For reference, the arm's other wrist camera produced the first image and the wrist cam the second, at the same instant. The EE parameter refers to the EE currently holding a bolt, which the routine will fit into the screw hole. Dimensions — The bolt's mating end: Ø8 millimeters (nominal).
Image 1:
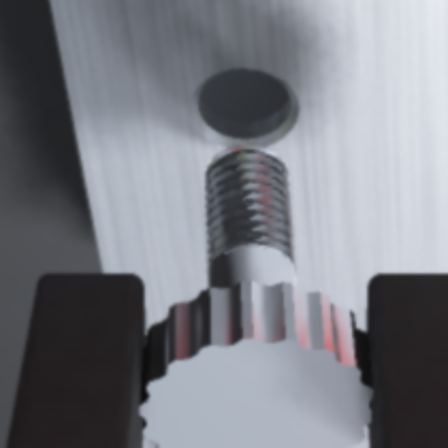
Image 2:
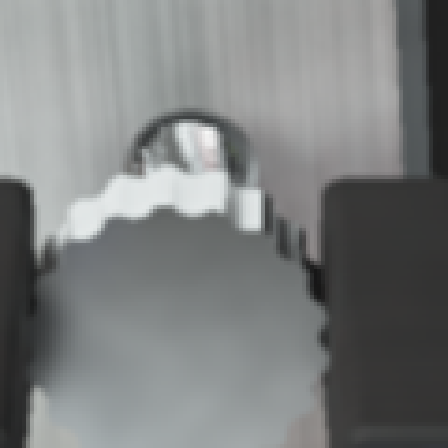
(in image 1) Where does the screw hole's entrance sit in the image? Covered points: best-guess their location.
(244, 109)
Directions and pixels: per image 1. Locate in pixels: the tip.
(246, 172)
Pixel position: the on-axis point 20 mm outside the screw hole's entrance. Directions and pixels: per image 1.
(243, 264)
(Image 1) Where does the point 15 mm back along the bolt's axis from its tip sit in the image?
(252, 296)
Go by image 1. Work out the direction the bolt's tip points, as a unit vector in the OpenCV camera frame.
[-0.04, -0.67, 0.75]
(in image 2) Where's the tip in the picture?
(189, 169)
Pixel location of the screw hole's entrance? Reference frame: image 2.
(191, 170)
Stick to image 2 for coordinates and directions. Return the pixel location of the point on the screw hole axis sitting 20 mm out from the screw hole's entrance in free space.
(193, 297)
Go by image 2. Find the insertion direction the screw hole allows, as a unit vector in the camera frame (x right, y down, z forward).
[0.00, -0.32, 0.95]
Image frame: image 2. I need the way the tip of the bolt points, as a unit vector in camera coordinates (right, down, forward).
[0.04, -0.29, 0.96]
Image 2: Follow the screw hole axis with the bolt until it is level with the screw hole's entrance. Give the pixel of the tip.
(188, 137)
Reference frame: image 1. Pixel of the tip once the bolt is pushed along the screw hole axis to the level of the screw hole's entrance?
(246, 131)
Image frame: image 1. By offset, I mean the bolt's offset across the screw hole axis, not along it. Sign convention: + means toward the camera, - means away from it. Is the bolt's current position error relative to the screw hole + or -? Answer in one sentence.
The error is -.
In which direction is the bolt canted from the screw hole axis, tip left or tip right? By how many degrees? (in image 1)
2.1 deg left
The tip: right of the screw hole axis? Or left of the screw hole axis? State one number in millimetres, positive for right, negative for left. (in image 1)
0.2
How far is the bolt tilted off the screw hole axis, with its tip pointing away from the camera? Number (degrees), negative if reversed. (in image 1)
-2.1
